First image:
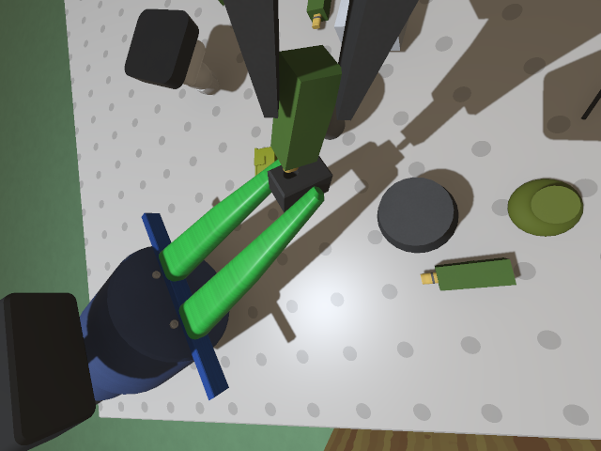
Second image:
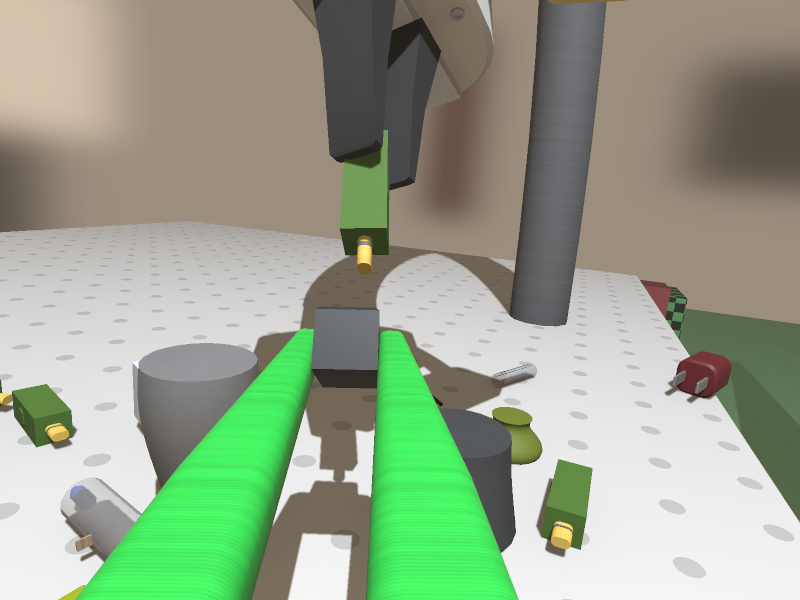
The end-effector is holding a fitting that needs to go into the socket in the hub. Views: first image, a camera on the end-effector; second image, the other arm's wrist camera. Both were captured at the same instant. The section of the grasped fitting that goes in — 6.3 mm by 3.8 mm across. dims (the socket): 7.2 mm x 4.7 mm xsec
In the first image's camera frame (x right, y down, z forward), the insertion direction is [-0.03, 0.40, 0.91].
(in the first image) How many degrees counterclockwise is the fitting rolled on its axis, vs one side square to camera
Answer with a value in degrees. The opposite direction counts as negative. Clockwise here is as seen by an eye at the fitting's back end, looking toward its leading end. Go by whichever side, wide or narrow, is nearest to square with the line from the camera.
+35
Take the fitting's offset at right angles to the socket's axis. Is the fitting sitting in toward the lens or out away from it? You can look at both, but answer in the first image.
in
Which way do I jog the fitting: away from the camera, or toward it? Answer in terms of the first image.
away
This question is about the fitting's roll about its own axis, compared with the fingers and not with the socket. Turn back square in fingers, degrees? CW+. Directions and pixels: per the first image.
+27°
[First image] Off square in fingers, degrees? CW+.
-27°
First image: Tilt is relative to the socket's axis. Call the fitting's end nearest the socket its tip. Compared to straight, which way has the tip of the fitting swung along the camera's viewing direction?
Toward the camera
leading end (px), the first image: x=290, y=168
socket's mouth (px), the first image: x=290, y=173
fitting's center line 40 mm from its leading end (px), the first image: x=309, y=74
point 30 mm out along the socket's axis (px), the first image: x=291, y=125
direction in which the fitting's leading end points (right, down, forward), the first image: [-0.14, 0.47, 0.87]
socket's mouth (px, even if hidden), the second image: x=344, y=315
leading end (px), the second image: x=364, y=268
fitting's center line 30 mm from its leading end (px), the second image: x=367, y=181
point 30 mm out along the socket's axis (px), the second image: x=349, y=214
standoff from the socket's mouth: 12.4 mm
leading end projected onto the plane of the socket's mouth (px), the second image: x=362, y=313
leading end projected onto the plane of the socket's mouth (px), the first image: x=290, y=184
